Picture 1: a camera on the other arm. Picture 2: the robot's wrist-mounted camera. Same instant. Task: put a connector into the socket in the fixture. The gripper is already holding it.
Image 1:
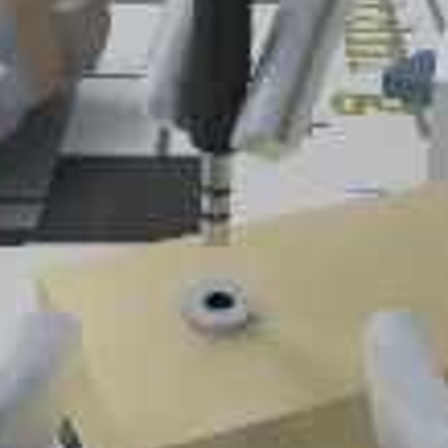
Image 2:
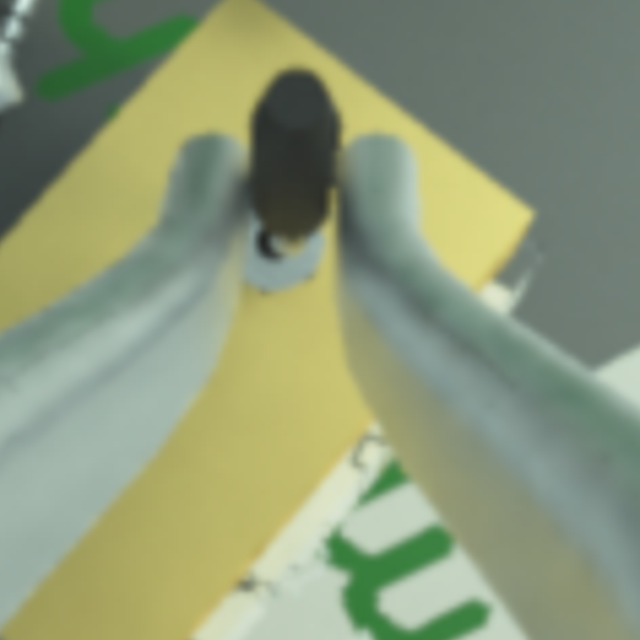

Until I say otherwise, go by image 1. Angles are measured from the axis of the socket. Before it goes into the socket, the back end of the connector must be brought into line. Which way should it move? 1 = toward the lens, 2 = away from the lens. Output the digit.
1

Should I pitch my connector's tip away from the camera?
Yes.

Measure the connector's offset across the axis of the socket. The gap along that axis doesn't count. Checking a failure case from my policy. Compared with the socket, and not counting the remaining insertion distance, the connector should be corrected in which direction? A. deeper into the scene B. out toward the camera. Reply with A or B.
B
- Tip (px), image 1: (214, 244)
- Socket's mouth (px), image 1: (218, 301)
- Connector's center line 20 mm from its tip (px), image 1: (219, 94)
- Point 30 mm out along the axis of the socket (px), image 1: (224, 83)
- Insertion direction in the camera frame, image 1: [-0.05, 0.79, 0.60]
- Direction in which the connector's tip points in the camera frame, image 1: [-0.06, 0.82, 0.58]
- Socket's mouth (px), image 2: (274, 241)
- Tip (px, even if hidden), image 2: (290, 238)
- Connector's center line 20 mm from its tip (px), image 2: (293, 184)
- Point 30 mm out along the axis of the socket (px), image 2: (272, 146)
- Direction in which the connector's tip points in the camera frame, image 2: [-0.06, 0.27, 0.96]
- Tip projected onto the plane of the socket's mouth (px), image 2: (290, 257)
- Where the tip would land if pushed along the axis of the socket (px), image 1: (213, 291)
